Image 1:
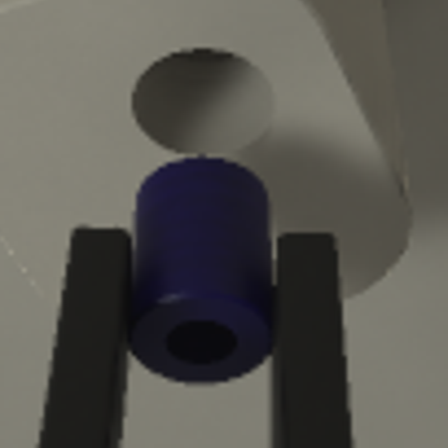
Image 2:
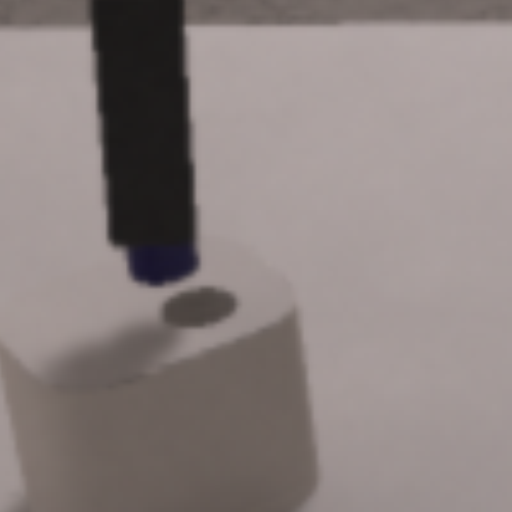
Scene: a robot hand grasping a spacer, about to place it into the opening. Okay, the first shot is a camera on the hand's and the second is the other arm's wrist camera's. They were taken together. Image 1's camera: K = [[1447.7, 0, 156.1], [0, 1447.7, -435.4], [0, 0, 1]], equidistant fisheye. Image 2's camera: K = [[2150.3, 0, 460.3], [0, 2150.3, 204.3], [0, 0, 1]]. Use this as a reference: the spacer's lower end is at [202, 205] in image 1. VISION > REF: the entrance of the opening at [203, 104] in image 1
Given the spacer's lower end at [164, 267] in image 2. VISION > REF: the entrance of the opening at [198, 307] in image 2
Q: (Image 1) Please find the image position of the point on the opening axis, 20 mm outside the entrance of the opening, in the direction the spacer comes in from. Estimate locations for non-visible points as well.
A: [197, 281]
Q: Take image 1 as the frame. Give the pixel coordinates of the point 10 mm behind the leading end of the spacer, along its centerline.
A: [201, 296]
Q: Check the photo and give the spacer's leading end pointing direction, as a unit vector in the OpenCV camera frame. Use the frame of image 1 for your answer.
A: [0.03, -0.32, 0.95]
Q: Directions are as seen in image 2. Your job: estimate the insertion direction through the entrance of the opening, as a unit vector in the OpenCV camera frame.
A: [0.08, 0.88, 0.47]
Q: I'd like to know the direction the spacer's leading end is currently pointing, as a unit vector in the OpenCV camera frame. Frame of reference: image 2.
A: [0.07, 0.87, 0.49]
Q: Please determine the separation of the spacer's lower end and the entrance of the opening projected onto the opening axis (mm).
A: 7.7
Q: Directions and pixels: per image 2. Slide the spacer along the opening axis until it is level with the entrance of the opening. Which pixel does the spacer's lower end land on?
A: [171, 312]
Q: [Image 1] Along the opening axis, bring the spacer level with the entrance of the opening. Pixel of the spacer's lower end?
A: [204, 141]
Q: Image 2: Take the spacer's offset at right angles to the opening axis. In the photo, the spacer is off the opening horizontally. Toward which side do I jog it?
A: The right side
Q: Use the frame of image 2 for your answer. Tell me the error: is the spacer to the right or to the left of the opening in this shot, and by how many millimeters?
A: To the left, 4.1 millimeters
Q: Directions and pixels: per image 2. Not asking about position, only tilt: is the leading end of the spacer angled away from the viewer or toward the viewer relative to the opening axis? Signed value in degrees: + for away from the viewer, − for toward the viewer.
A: +1
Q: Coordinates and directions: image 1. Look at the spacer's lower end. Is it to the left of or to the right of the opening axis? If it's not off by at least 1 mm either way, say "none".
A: none
